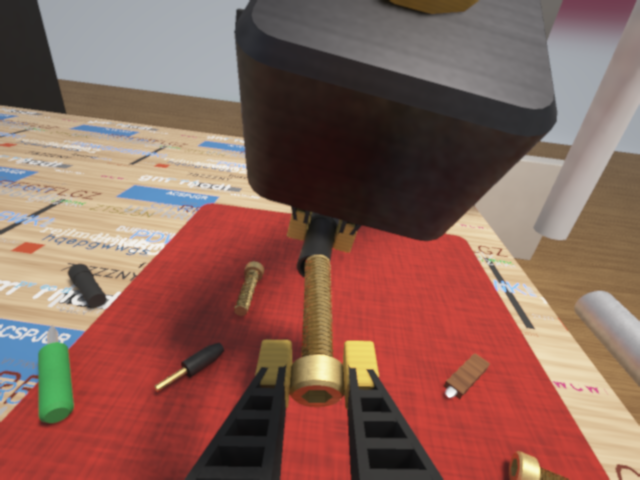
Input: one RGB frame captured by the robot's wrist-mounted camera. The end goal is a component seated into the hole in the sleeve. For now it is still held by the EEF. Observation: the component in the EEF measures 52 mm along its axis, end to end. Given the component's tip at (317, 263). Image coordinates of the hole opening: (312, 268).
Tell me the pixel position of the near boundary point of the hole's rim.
(314, 257)
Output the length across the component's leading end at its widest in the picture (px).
24
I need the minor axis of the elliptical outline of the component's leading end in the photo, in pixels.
17
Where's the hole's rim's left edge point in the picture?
(299, 265)
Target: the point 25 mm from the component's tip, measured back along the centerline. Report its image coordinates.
(317, 315)
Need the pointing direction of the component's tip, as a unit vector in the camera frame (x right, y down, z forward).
[0.00, -0.65, 0.76]
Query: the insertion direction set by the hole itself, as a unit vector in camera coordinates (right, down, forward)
[0.12, -0.50, 0.86]
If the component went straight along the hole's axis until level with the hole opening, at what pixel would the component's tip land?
(318, 259)
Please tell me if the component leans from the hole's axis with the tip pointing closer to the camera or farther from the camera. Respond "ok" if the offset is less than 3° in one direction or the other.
closer
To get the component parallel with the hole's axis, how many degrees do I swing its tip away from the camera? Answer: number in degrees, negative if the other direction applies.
+9
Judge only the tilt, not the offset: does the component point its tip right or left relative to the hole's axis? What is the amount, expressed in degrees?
9° left
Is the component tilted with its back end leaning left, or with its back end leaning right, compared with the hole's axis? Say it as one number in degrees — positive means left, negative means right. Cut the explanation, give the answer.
-9
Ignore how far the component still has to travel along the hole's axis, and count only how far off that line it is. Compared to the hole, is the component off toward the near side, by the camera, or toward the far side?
Toward the near side, 5 mm.
